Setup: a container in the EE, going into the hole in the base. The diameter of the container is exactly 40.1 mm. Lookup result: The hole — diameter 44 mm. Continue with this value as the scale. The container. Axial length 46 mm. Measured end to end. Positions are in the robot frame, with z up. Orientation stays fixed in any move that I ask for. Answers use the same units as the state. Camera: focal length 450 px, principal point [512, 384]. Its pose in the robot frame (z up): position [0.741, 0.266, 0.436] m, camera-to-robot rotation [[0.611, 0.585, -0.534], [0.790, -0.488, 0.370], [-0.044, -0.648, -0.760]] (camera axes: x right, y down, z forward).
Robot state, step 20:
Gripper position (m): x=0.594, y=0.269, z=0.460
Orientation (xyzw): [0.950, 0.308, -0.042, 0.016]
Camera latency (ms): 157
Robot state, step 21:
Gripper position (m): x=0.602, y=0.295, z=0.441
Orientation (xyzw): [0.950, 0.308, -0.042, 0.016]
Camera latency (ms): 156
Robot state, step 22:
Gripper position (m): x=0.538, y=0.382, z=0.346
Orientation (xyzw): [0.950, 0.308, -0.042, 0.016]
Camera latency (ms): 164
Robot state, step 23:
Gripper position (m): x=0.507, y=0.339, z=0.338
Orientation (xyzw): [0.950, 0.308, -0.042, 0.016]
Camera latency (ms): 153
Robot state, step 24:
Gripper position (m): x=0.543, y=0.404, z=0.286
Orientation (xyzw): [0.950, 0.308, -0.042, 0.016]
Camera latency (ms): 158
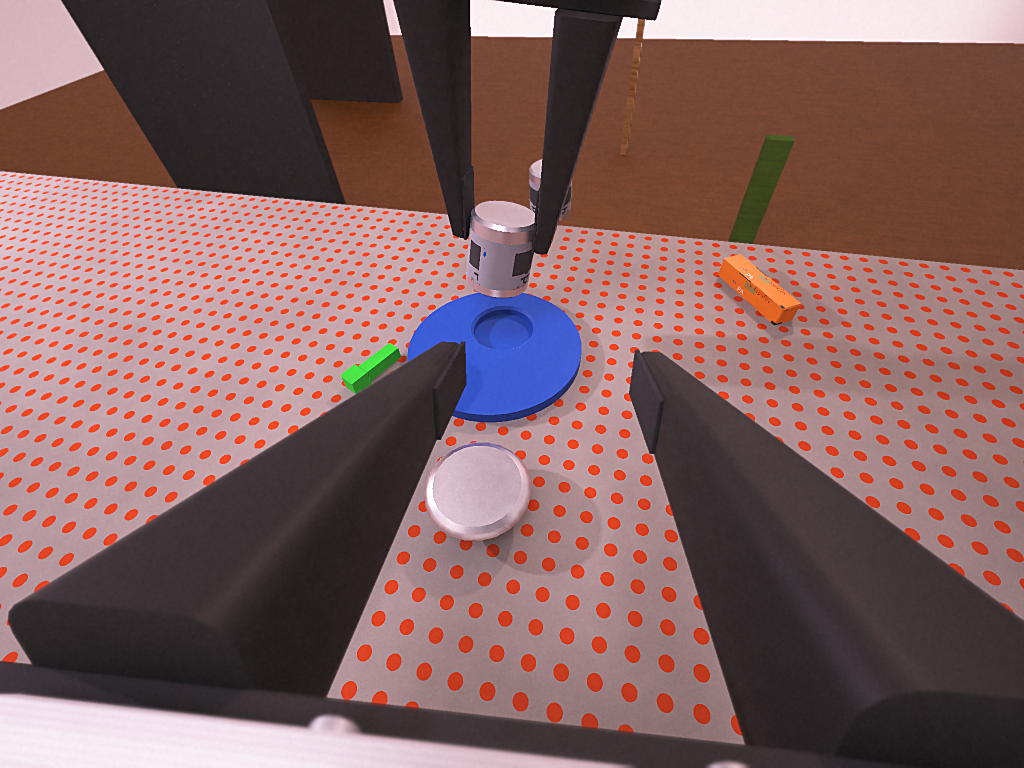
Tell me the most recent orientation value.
[0.950, 0.308, -0.042, 0.016]

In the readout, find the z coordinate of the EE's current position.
0.286 m

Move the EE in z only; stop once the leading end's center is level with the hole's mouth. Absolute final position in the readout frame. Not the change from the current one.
x=0.543, y=0.404, z=0.241

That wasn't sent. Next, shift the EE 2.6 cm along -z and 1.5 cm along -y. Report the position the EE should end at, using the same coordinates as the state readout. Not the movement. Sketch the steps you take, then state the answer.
Now at x=0.543, y=0.404, z=0.286
Move by x=0.000, y=-0.015, z=-0.026
x: 0.543 + 0.000 = 0.543
y: 0.404 - 0.015 = 0.389
z: 0.286 - 0.026 = 0.260
So: x=0.543, y=0.389, z=0.260

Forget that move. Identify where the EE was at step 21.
x=0.602, y=0.295, z=0.441
